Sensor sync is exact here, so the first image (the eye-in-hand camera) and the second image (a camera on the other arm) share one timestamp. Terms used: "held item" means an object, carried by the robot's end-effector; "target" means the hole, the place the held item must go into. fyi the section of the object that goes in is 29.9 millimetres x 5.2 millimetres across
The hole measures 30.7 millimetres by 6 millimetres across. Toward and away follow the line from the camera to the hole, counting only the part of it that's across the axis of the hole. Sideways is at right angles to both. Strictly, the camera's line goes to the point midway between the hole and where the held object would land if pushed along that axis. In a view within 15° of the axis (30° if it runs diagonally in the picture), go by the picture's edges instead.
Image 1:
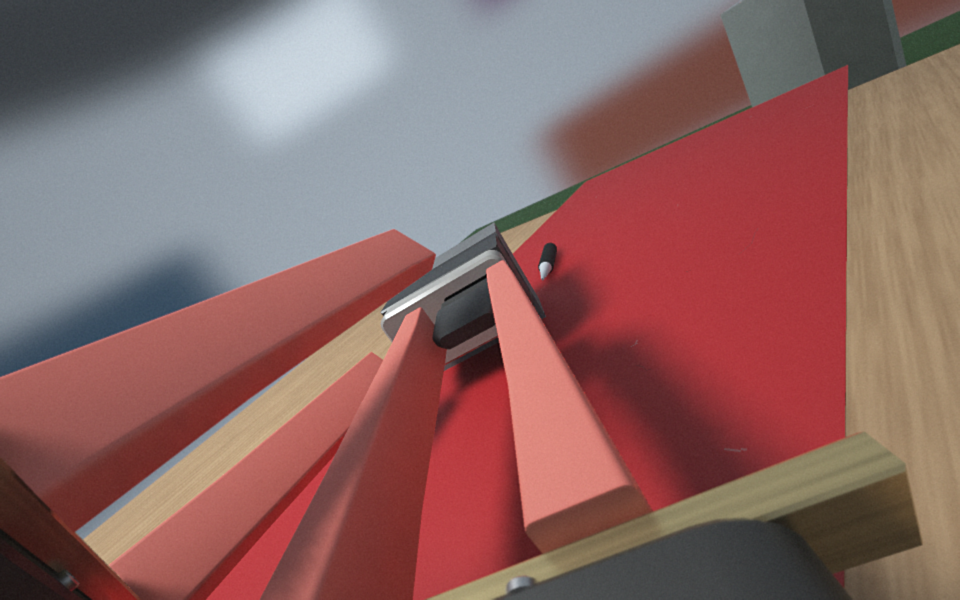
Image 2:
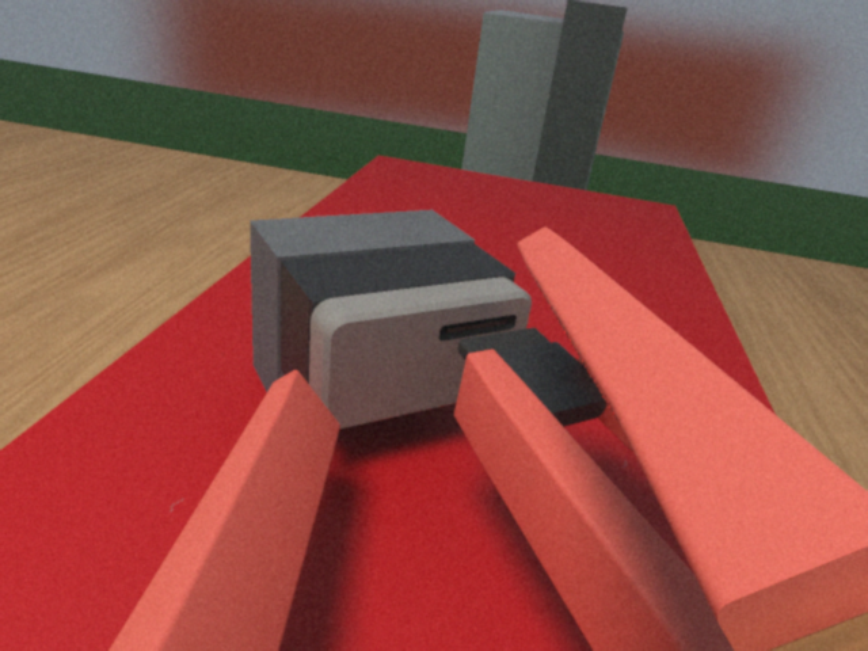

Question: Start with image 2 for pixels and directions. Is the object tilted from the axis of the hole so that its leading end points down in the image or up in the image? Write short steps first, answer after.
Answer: Leading end at (497, 339)
30 mm back along its center line: (552, 396)
If it were straight, that would be at (554, 389)
The difference has a component of 6.5 px down in the image
At about 3.47 px/mm, that's 6.5 / 3.47 = 1.9 mm
Its rear end leans asin(1.9 / 30) = 4° that way, so its leading end points up in the image
Final answer: up

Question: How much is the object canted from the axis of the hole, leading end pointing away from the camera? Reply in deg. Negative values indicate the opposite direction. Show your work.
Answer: If it were straight, the object would be seen about 47° from end-on
It's seen about 49° from end-on
Its rear end leans 49 - 47 = 2° away from the camera, so its leading end points towards the camera
Final answer: -2

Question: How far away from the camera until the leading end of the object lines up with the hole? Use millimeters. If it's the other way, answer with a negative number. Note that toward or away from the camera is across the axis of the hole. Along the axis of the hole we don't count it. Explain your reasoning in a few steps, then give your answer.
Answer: Image 2: leading end at (497, 339), hole at (478, 327)
Image 1: leading end at (468, 293), hole at (470, 289)
Let g be the gap along the axis, d the offset away from image 2's camera, and s the offset downward in image 2
s ≈ -1.2 mm
In image 2 it looks 7.0 mm out along the axis: 0.71 g + 0.71 d = 7.0
In image 1 it looks -0.7 mm across the axis (right is positive): 1.0 d - 0.07 s = -0.7
Solving: g = 10.6 mm, d = -0.8 mm
Final answer: 0.8
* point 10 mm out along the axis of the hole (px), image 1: (469, 295)
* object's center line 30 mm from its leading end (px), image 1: (467, 321)
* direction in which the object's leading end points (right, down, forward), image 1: [0.00, -0.40, 0.92]
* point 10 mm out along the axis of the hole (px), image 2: (495, 341)
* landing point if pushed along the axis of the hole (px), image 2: (479, 323)
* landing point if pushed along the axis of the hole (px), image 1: (469, 287)
